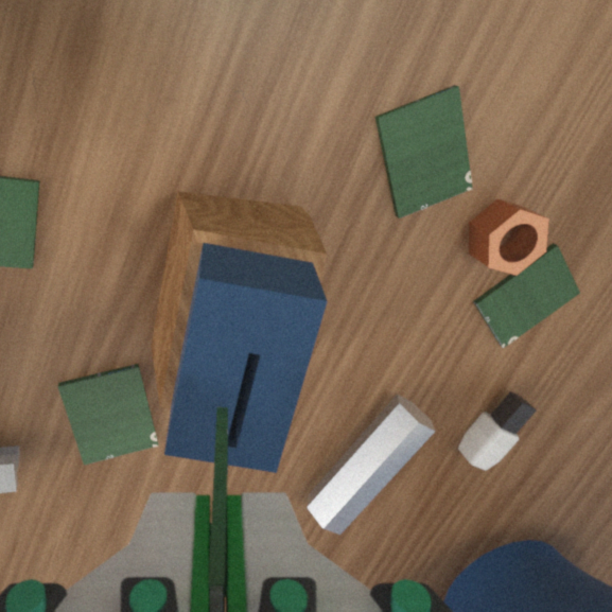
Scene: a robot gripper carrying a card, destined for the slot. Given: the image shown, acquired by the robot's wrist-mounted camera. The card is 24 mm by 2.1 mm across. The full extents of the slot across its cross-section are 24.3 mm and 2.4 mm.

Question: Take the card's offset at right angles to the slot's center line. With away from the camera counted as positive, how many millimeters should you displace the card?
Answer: -3.1 mm
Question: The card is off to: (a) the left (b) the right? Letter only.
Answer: a
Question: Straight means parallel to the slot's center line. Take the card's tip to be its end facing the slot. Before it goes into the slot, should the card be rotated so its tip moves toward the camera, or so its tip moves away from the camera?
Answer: It should be rotated so its tip moves away from the camera.
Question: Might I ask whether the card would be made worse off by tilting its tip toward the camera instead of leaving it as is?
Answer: Yes
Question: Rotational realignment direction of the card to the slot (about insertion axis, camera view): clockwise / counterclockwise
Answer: clockwise
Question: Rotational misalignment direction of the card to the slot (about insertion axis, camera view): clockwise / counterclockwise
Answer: counterclockwise
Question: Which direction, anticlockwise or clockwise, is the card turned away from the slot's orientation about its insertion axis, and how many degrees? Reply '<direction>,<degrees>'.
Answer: anticlockwise,11
